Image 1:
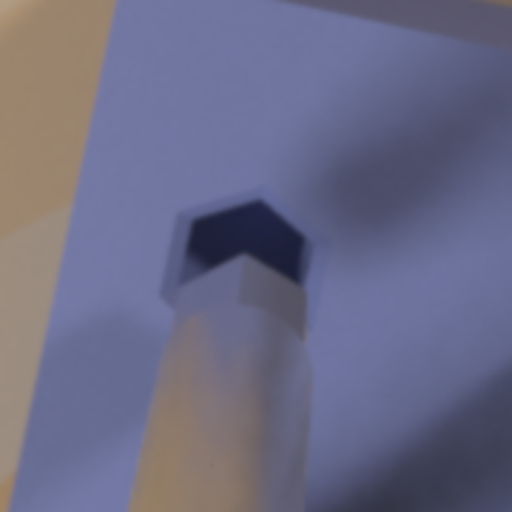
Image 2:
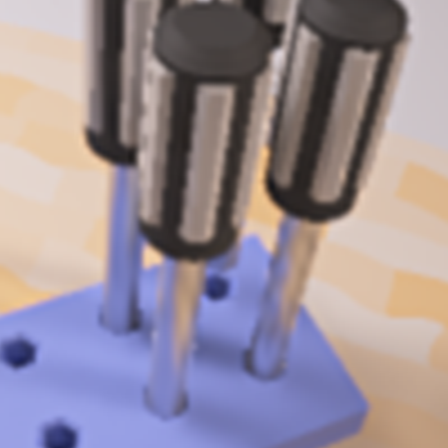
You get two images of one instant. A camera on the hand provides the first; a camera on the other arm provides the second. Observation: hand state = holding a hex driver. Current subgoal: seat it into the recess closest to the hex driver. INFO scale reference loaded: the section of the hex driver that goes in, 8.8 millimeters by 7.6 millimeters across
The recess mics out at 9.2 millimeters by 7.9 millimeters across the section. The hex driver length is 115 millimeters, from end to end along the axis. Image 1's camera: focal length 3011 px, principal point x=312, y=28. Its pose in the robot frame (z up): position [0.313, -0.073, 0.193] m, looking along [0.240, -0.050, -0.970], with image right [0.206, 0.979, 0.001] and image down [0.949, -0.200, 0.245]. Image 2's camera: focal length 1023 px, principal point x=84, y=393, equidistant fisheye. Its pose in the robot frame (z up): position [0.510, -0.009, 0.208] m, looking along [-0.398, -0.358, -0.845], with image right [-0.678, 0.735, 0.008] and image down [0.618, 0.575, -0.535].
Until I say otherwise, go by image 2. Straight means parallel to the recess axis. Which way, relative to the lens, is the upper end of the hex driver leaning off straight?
Away from the lens
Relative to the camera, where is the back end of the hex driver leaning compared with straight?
Away from the camera
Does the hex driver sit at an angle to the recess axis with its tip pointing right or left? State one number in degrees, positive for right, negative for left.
0.5
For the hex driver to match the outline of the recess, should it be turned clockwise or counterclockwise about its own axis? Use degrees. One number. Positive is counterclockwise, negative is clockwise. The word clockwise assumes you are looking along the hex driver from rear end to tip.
-11.0
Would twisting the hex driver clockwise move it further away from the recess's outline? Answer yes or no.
No
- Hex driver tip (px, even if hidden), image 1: x=243, y=321
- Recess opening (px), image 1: x=245, y=270
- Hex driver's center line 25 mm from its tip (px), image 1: x=221, y=477
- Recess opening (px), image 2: x=216, y=285
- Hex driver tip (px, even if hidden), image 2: x=220, y=261
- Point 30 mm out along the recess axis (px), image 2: x=230, y=201
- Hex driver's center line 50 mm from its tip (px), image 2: x=245, y=100
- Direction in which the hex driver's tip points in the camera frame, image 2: [0.00, 0.56, 0.83]
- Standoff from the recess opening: 0.93 cm
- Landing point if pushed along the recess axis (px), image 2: x=216, y=285
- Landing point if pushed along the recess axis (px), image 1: x=246, y=271
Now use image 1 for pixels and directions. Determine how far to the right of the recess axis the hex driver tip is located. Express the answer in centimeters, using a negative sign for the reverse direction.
0.01
